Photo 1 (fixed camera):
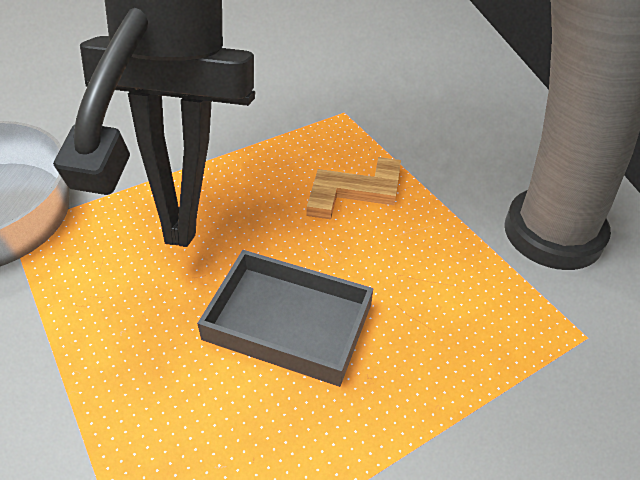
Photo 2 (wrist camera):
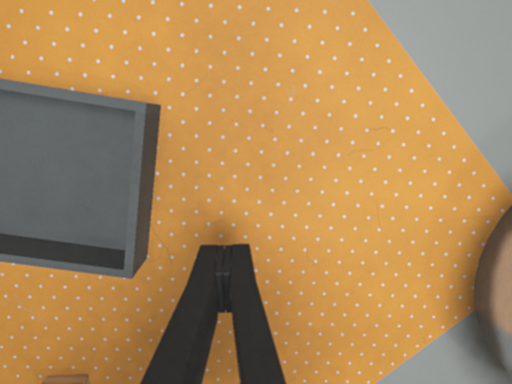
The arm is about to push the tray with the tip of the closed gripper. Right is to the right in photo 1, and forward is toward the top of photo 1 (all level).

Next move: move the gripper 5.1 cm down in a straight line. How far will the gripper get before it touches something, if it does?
About 4.2 cm
